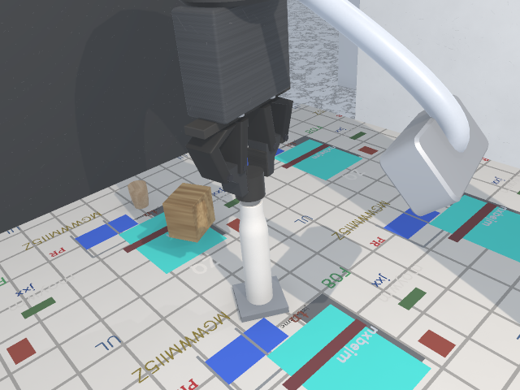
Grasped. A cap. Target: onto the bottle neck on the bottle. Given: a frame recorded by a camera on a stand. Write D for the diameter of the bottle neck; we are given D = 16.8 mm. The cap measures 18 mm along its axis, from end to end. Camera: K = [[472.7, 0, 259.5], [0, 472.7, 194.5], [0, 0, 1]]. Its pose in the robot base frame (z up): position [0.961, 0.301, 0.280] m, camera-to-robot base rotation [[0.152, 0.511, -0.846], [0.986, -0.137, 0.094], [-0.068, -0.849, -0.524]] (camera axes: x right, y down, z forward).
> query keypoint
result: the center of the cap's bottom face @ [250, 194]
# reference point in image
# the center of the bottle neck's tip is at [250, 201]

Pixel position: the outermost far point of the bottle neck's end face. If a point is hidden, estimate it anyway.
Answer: [250, 195]
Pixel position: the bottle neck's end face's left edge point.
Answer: [239, 202]
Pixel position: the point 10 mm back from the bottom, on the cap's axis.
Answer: [249, 182]
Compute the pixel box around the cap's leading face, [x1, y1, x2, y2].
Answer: [235, 187, 265, 202]
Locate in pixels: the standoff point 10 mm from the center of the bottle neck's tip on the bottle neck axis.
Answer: [249, 189]
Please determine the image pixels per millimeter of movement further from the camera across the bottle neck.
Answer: 0.7
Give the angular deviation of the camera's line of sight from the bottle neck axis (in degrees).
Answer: 57.7
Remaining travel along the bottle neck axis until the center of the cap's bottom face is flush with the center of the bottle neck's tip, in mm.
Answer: 5.4 mm
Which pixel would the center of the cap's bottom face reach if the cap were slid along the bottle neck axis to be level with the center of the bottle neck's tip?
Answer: [250, 201]
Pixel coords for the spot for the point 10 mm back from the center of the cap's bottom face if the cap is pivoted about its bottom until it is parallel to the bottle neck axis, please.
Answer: [249, 182]
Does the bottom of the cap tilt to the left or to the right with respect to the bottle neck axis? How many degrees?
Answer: 0.1° right
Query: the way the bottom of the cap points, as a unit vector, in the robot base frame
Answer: [0.06, 0.00, -1.00]
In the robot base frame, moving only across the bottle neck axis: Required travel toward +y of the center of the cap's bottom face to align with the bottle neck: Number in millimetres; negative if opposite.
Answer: 0.0
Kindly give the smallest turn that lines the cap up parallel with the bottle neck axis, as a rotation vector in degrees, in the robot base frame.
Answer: [0, 3, 0]
